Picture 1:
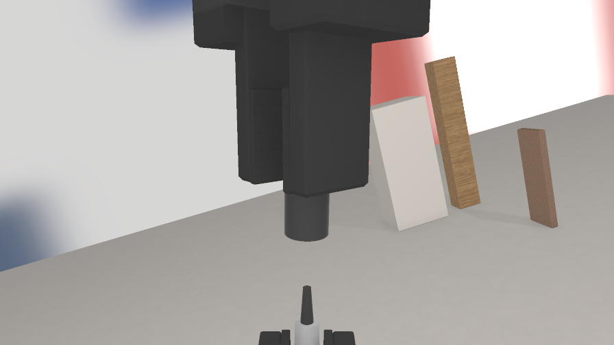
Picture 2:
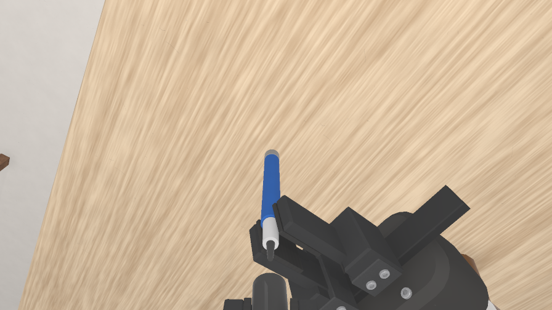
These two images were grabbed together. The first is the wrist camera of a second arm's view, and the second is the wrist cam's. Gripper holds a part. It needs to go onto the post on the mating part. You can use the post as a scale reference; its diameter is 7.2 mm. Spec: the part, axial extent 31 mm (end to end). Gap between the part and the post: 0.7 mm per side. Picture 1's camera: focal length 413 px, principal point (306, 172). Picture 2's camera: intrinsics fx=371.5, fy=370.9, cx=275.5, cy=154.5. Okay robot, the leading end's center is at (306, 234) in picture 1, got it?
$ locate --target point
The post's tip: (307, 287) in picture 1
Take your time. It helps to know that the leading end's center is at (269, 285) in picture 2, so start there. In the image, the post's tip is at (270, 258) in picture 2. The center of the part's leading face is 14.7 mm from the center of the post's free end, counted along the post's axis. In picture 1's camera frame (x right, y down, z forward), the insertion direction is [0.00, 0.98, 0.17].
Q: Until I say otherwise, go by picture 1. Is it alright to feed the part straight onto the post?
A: Yes. It's lined up and straight, so push it straight on.
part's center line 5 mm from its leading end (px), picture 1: (306, 215)
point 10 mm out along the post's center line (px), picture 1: (307, 251)
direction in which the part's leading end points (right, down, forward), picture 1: [-0.02, 0.98, 0.19]
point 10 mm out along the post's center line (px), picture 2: (270, 276)
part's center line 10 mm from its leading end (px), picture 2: (269, 307)
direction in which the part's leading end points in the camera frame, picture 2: [-0.03, -0.36, 0.93]
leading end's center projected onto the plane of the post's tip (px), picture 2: (269, 259)
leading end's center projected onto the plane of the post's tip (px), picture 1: (306, 287)
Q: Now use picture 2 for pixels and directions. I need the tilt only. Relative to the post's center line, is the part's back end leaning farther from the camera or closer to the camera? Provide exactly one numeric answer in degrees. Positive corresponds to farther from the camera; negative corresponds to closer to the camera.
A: -0.1
